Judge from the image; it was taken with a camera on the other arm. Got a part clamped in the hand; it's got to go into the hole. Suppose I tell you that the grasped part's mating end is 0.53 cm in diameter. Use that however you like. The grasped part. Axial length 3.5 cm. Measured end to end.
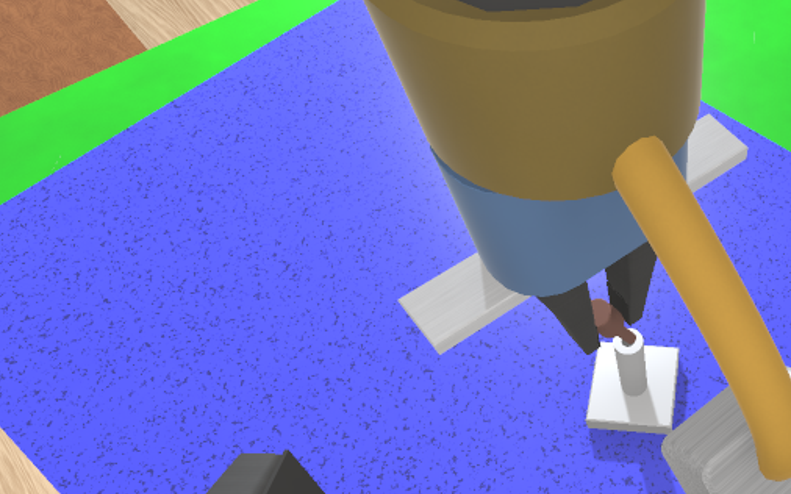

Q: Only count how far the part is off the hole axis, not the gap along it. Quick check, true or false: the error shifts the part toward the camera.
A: True
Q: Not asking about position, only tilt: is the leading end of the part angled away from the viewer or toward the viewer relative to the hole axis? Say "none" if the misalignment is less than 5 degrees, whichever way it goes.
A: Away
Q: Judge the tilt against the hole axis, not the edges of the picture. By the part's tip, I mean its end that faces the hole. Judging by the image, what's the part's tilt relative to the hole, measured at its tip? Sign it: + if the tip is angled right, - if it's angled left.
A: 20°
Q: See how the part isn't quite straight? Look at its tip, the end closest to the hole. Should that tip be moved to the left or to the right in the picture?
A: Left
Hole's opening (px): (628, 341)
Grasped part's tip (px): (631, 338)
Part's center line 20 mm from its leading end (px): (612, 324)
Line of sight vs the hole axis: 30 degrees
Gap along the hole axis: 5.6 mm
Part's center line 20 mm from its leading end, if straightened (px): (627, 314)
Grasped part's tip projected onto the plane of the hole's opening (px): (631, 344)
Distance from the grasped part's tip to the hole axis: 2.6 mm
